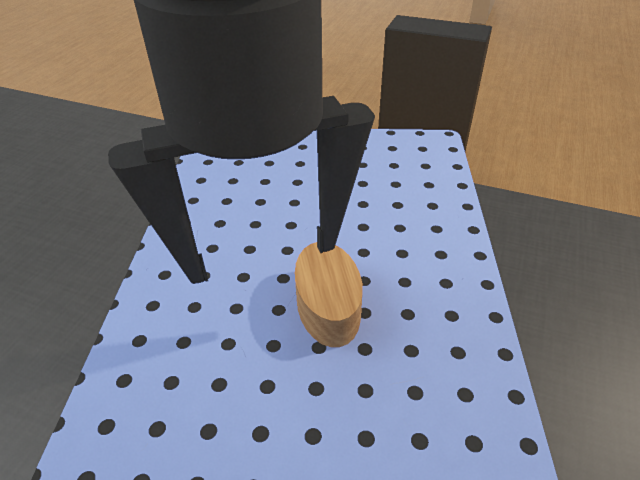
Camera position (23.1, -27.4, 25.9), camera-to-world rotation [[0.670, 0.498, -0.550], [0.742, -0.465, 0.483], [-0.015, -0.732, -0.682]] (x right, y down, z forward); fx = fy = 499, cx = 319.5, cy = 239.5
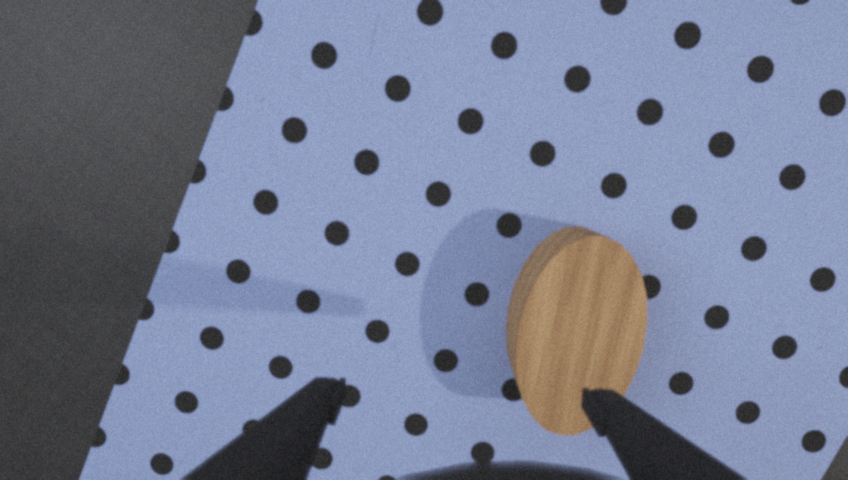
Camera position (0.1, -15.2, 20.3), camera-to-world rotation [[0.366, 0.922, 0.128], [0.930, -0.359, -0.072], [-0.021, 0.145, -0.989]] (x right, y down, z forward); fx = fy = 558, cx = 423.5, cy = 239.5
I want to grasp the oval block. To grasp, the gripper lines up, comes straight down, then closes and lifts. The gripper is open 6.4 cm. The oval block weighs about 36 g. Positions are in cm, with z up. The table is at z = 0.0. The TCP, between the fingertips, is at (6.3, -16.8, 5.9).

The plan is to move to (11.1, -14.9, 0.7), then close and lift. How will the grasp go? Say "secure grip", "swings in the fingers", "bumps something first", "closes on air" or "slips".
closes on air
